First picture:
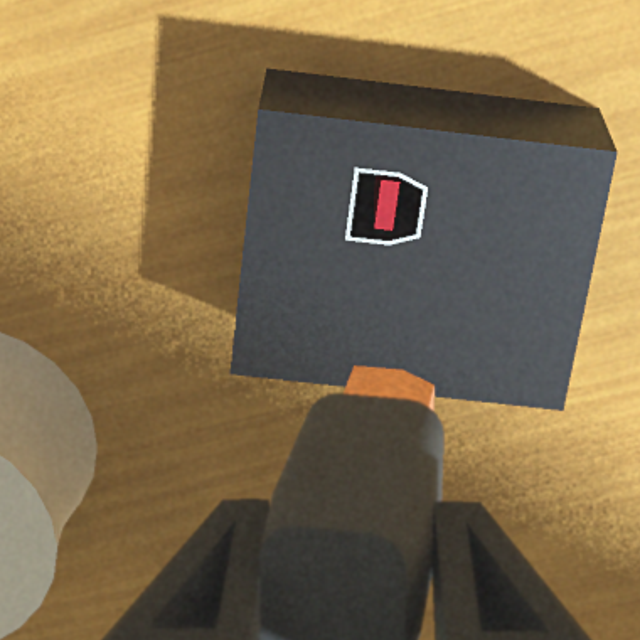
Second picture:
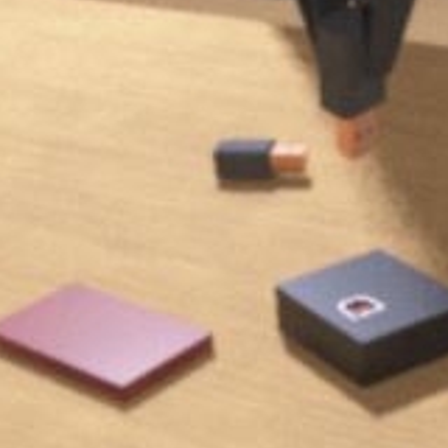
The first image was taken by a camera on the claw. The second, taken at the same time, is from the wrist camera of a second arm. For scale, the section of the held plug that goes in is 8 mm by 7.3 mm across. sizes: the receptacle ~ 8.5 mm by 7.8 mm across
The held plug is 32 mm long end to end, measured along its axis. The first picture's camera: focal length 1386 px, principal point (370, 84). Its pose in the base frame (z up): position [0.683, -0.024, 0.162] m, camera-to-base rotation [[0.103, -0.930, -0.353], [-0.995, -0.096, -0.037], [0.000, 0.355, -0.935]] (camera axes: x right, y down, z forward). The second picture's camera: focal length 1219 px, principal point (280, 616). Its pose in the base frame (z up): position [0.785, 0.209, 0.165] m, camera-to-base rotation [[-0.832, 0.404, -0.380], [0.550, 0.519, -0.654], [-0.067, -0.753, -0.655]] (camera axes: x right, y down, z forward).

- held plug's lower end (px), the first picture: (393, 409)
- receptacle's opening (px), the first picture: (387, 208)
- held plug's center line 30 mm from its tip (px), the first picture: (336, 599)
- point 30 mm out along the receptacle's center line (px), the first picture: (390, 342)
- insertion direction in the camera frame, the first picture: [0.00, -0.35, 0.93]
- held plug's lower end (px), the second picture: (354, 149)
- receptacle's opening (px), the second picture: (359, 306)
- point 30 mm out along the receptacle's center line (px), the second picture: (356, 195)
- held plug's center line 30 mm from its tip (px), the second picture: (350, 27)
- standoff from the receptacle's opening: 41.4 mm
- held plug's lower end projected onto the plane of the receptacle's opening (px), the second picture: (358, 306)
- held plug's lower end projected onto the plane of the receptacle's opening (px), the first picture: (388, 208)
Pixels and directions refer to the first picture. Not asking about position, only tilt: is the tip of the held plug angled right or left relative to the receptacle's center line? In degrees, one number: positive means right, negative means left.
8.3
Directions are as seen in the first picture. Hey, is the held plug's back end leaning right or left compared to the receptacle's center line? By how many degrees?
left, 8.3°
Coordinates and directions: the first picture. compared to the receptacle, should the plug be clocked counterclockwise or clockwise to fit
clockwise
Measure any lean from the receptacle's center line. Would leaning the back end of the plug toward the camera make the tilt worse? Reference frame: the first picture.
Yes
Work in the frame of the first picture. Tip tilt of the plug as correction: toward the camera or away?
As correction, the tip should be tilted 8.6° toward the camera.
